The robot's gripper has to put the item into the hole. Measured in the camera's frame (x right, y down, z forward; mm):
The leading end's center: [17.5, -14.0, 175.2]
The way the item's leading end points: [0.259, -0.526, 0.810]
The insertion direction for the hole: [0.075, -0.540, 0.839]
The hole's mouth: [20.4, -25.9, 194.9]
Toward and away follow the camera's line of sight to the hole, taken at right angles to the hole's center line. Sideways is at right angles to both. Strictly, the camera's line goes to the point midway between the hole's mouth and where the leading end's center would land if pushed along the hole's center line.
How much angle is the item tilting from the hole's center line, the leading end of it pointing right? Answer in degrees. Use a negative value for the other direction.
11
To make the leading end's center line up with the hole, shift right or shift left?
Right
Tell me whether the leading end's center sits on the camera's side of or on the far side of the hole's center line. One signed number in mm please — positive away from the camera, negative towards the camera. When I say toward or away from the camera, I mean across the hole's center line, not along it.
-0.8
